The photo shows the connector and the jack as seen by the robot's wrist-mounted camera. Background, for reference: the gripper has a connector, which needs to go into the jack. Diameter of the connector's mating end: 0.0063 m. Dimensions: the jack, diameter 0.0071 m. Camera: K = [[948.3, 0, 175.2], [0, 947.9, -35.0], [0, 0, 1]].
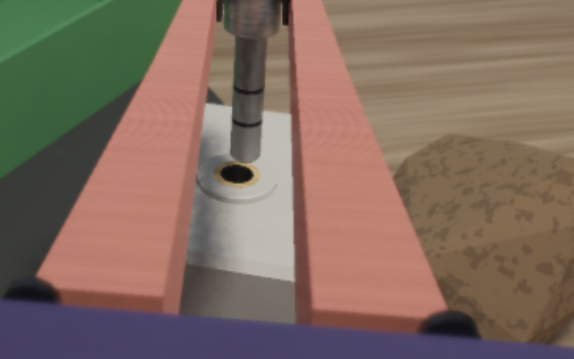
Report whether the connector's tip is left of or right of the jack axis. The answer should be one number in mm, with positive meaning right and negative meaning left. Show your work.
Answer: Leading end at (245, 157), jack at (236, 174)
Gap along the axis ≈ 5.1 mm
Pushed straight in, it lands at (243, 178)
Its miss has a component of 7.2 px right
Scale that way ≈ 4.76 px/mm
Offset = 7.2 / 4.76 = 1.5 mm
Answer: 1.5
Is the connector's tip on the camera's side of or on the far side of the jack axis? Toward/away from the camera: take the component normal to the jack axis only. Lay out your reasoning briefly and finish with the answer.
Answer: Leading end at (245, 157), jack at (236, 174)
Gap along the axis ≈ 5.1 mm
Pushed straight in, it lands at (243, 178)
Its miss has a component of 3.9 px towards the camera
Scale that way ≈ 2.7 px/mm
Offset = 3.9 / 2.7 = 1.4 mm
Answer: camera's side
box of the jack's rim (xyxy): [220, 164, 253, 183]
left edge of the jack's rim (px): (220, 173)
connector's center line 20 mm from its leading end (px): (249, 71)
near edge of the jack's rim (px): (236, 183)
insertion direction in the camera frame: [-0.02, 0.93, 0.36]
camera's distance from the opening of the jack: 20.6 cm
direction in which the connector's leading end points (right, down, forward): [-0.02, 0.93, 0.36]
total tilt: 0 degrees
